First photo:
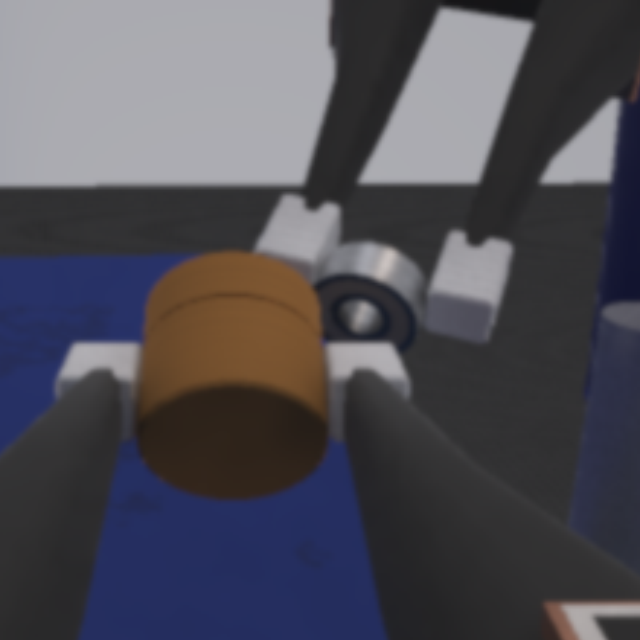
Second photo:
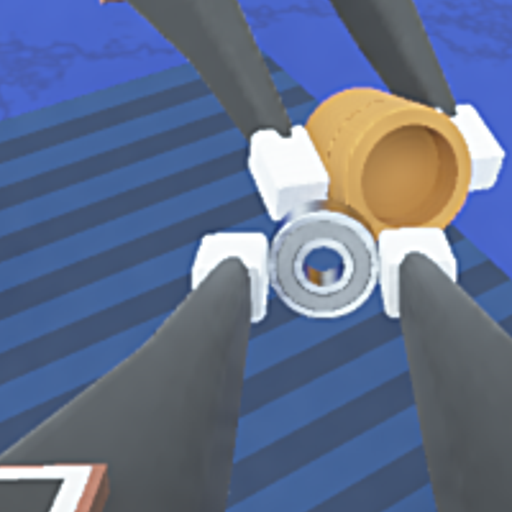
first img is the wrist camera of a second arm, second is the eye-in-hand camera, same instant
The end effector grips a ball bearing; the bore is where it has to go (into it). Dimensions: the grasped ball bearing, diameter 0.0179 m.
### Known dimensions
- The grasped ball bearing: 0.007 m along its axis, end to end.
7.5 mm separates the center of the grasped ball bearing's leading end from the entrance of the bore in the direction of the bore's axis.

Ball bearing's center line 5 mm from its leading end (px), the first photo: x=369, y=295
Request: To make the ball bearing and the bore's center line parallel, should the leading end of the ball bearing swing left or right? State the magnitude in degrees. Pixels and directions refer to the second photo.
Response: Left, 20°
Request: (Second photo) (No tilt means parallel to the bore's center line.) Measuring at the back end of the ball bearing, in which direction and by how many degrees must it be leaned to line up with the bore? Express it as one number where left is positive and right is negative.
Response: -20°
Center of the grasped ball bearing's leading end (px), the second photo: x=323, y=251
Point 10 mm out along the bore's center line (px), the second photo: x=436, y=190
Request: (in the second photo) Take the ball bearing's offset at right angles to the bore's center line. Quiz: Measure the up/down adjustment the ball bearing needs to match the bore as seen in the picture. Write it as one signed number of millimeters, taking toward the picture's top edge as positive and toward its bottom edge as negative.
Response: +9.4 mm
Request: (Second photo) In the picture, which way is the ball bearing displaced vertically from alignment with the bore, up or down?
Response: Down
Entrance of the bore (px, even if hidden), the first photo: x=232, y=314
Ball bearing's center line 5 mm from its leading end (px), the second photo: x=323, y=261
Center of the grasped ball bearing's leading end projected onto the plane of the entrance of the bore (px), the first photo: x=364, y=353
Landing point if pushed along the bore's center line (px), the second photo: x=307, y=239
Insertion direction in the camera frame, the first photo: [0.00, 0.72, -0.70]
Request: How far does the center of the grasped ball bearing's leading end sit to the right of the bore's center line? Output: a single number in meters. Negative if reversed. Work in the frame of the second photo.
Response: -0.0192
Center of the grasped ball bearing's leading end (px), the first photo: x=360, y=317
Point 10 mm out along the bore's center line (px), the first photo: x=232, y=266
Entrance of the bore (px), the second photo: x=410, y=177
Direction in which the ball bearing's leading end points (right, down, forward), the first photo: [-0.35, 0.68, -0.65]
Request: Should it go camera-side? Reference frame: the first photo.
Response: Yes.
